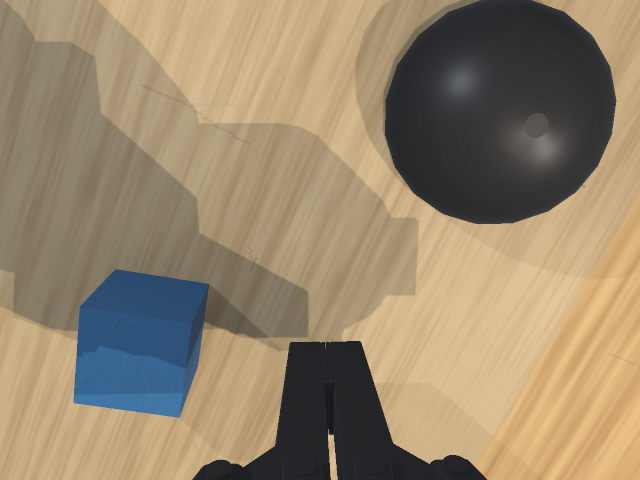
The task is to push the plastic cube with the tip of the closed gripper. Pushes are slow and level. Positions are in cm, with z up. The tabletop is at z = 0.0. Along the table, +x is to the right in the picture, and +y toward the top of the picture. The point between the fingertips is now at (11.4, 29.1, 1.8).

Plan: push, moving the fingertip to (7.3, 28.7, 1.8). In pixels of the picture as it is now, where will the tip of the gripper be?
(179, 381)

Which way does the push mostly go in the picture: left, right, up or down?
left

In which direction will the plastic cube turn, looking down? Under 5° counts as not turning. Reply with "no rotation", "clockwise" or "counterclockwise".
clockwise
